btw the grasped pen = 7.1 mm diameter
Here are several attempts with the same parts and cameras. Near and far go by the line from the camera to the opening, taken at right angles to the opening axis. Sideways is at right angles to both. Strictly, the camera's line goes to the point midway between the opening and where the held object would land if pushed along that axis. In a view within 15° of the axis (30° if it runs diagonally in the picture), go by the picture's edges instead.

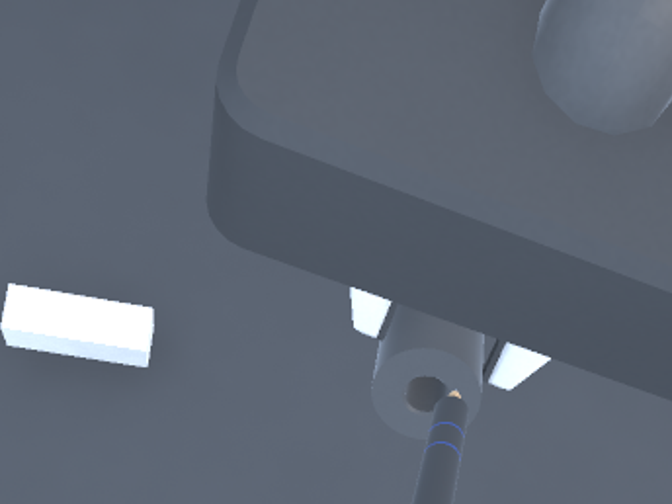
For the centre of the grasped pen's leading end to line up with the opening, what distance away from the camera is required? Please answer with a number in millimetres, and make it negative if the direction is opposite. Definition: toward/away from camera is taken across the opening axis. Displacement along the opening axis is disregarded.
+4.9
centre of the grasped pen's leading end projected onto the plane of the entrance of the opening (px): (456, 379)

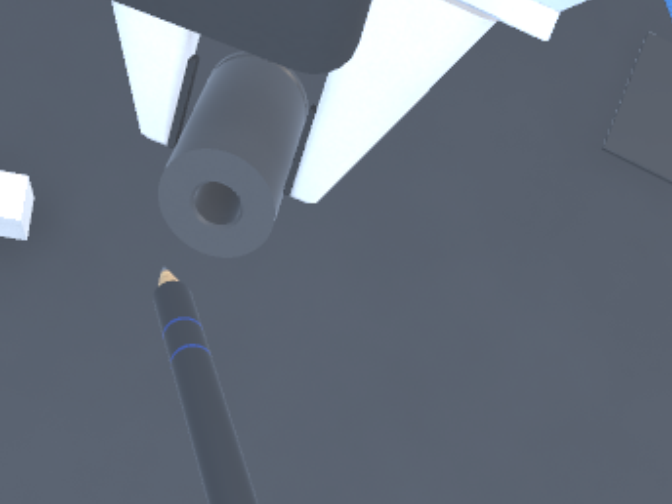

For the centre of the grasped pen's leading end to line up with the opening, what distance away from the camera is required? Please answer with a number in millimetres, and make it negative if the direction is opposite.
-3.6
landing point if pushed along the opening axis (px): (189, 208)

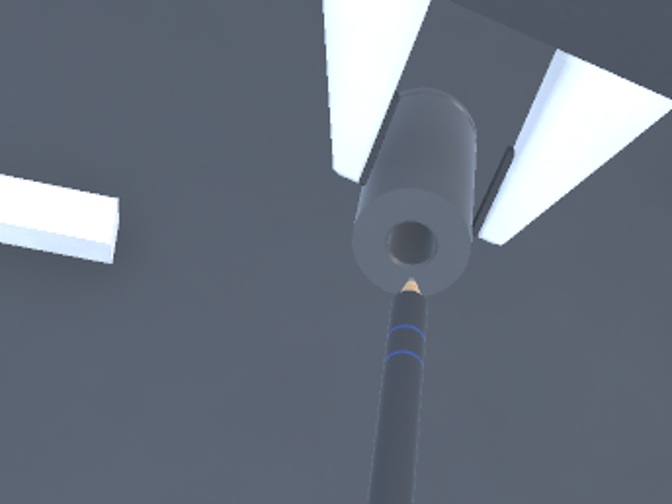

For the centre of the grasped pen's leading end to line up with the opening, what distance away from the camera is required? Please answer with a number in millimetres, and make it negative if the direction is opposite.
-3.4
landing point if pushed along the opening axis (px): (414, 260)

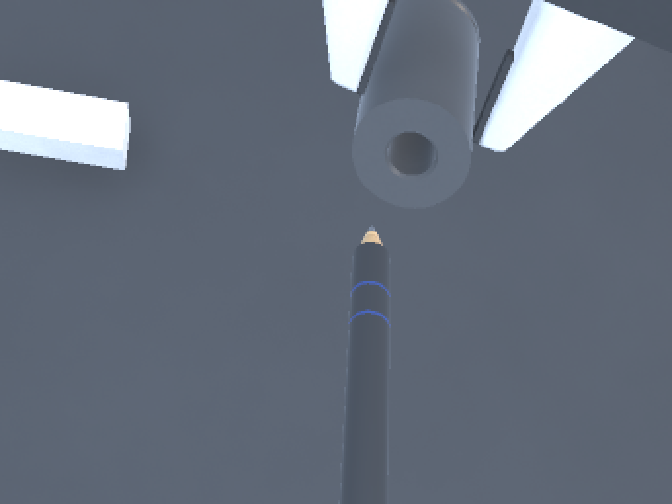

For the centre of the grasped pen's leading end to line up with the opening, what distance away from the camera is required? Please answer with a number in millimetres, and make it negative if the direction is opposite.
-4.6
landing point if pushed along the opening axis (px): (381, 170)
